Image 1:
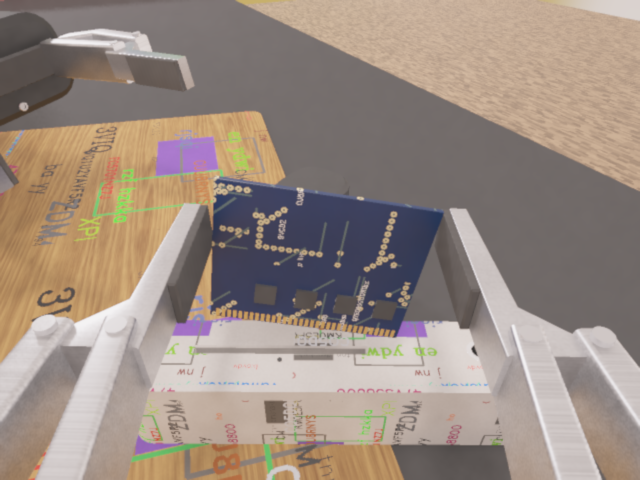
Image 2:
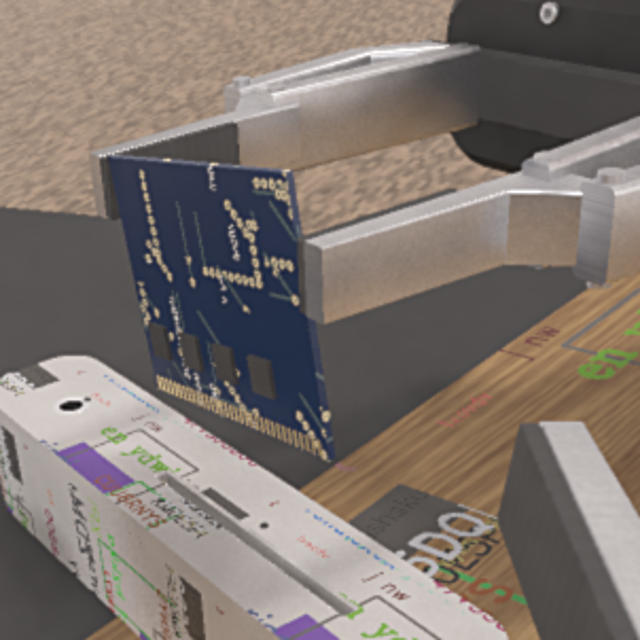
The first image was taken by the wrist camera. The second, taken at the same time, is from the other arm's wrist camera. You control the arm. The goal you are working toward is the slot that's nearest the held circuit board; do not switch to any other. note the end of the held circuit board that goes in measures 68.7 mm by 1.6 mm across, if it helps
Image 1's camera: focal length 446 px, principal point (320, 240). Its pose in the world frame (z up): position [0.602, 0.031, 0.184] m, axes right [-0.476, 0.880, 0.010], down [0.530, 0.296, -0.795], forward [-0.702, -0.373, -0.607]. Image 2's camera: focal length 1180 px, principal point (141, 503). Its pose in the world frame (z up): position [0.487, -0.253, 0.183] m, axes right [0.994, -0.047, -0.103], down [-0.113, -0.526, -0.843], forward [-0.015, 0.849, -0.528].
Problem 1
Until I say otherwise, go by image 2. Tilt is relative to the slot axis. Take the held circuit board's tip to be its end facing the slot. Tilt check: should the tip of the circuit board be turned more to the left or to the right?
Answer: left
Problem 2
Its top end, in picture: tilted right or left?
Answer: left
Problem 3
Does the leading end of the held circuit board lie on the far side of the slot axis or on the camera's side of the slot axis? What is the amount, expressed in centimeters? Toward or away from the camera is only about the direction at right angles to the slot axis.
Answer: Far side, 1.22 cm
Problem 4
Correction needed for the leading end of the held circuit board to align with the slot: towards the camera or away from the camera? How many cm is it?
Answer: Towards, 1.22 cm
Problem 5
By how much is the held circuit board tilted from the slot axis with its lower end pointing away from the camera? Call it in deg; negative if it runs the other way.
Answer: -6
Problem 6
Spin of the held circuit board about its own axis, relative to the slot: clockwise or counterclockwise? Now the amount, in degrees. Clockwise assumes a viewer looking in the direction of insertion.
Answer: Clockwise, 1°
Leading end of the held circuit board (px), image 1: (304, 325)
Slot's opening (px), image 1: (280, 349)
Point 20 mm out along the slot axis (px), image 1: (278, 316)
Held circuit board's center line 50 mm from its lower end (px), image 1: (327, 211)
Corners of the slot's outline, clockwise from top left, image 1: (195, 346), (365, 347), (366, 353), (193, 352)
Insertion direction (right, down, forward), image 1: [-0.01, 0.79, 0.61]
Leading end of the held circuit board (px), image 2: (236, 420)
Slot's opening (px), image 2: (245, 534)
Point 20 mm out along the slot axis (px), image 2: (240, 455)
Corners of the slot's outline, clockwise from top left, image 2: (156, 474), (167, 470), (355, 607), (343, 613)
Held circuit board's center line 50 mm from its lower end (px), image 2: (194, 192)
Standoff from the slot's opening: 2.20 cm
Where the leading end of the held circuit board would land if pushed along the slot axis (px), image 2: (242, 504)
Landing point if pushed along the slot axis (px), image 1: (305, 363)
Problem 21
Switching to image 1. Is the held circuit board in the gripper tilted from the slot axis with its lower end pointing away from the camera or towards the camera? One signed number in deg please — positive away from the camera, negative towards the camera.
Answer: -1
